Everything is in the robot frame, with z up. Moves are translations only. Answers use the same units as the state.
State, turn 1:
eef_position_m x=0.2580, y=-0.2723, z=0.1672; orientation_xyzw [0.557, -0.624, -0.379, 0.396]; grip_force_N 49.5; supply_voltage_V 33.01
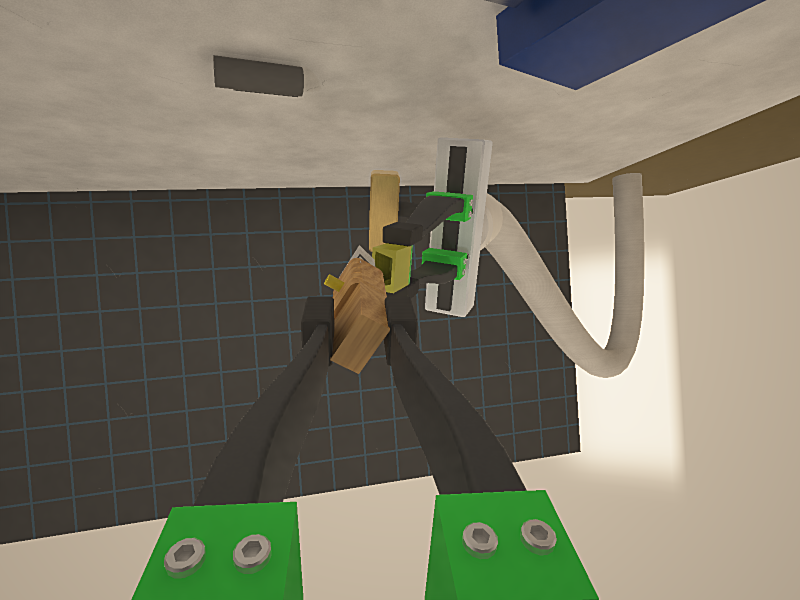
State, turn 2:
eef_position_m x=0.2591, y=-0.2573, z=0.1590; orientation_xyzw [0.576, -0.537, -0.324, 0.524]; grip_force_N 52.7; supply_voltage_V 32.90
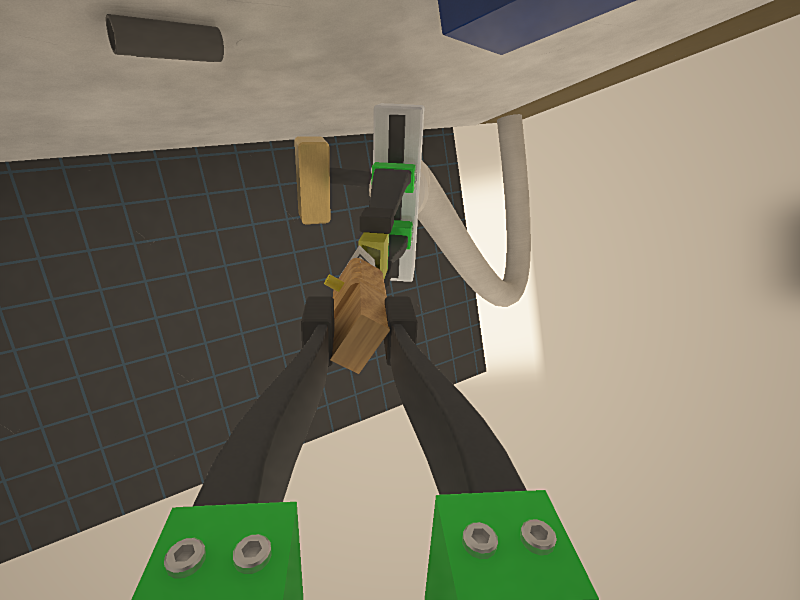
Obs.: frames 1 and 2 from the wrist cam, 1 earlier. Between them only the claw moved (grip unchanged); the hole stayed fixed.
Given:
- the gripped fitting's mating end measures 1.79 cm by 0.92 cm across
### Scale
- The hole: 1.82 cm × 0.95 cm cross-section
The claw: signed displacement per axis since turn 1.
x=0.0011, y=0.0150, z=-0.0082

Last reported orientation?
[0.576, -0.537, -0.324, 0.524]
